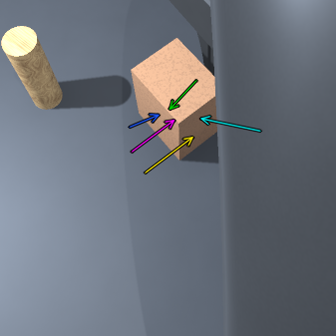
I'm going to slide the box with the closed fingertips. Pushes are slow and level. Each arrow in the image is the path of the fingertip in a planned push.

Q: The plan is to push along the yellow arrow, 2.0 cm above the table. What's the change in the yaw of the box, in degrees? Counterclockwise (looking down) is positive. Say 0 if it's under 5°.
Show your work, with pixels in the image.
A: The push goes from [145, 172] to [192, 137].
In the image, it goes mostly right.
The center of mass is at [178, 101]. Projected to the push's height, it's at [178, 113].
The push's line passes below the center of mass.
Pushing right, below the center of mass, turns it counterclockwise.
Answer: 28
